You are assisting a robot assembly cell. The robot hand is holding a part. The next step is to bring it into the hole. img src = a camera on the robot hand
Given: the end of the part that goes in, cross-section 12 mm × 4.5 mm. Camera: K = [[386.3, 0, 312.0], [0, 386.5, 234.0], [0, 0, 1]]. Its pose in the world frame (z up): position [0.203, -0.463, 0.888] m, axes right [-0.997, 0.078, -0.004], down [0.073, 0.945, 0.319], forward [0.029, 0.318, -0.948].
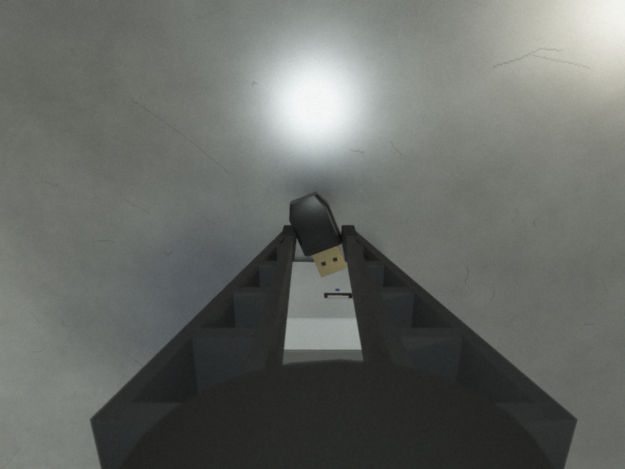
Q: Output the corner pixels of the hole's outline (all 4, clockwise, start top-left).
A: (324, 292), (351, 293), (352, 298), (324, 298)

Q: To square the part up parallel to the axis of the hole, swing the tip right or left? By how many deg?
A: left, 21.8 deg

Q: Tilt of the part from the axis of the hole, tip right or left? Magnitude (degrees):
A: right, 21.8 deg

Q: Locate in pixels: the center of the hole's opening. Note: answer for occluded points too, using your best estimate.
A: (338, 295)

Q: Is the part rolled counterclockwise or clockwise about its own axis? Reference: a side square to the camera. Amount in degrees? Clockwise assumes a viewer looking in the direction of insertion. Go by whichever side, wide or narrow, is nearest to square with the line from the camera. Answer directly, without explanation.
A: clockwise, 6.3 deg

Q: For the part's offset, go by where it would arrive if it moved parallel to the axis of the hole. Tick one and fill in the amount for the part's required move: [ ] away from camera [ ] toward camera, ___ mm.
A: Away from camera, 2.0 mm

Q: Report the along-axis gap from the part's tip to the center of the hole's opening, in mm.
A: 13.0 mm

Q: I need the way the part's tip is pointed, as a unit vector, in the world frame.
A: [-0.30, 0.95, 0.00]

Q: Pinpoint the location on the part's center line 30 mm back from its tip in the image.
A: (308, 209)

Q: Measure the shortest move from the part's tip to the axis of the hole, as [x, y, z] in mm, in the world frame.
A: [-2.3, 0.2, -1.9]

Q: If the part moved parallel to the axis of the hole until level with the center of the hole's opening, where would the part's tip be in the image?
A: (333, 297)

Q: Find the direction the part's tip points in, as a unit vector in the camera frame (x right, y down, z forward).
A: [0.37, 0.88, 0.30]

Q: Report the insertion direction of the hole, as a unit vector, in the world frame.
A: [0.08, 1.00, 0.00]

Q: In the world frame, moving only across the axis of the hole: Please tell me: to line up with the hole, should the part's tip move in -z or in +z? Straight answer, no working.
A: -z
